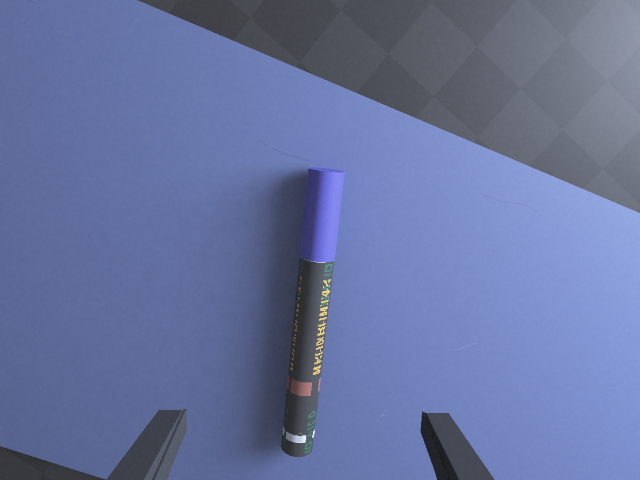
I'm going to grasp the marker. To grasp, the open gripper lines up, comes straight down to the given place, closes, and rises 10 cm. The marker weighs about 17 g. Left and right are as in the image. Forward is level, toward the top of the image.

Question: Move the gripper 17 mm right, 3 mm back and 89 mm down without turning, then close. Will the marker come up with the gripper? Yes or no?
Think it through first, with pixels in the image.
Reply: Open fingertips: (270, 313) and (415, 315)
Their height above the table: 7 mm
Way in: clear.
The fingers overlap it by 9 mm from their tips.
Width at the pads: 15 mm
Once gripped, the pads press on it head-on.
Weight: about 17 g
Center of mass: (310, 317), 1 mm horizontally from the middle of where it's gripped
The pads can hold that.
Answer: Yes
